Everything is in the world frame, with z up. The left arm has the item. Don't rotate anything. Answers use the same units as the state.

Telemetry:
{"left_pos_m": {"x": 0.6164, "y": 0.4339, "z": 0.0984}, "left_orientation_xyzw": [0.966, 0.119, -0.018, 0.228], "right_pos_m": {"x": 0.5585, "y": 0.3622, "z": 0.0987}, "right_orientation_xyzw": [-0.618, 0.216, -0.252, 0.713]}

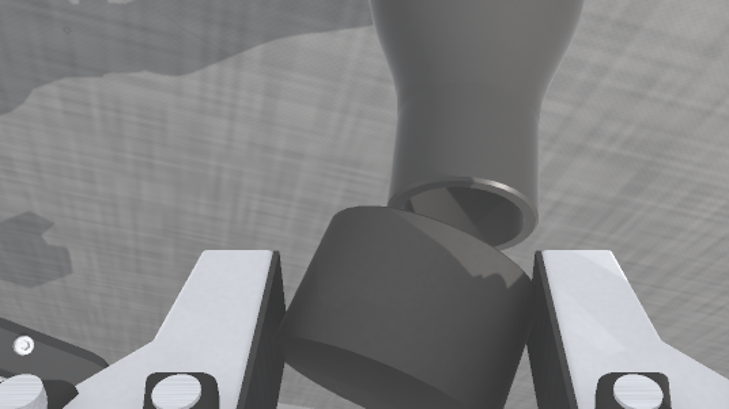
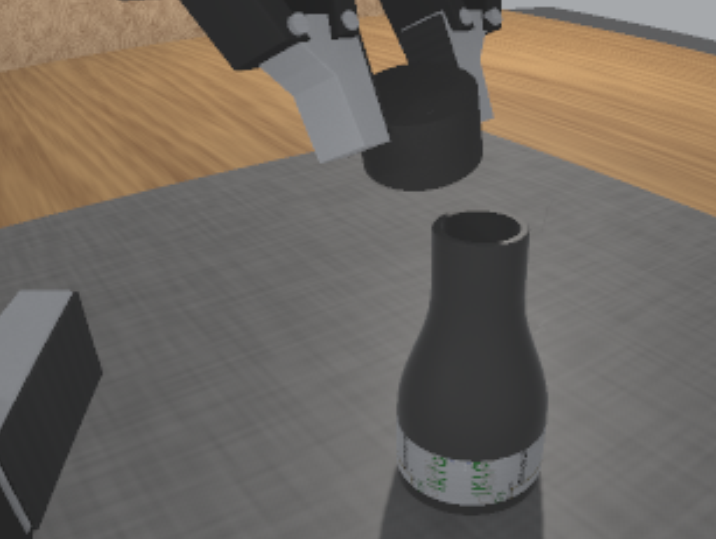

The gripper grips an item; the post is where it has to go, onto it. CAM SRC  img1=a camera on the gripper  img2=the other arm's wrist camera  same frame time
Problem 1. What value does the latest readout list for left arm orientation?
[0.966, 0.119, -0.018, 0.228]
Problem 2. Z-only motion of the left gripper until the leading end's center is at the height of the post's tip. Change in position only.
{"x": 0.0000, "y": 0.0000, "z": -0.0161}
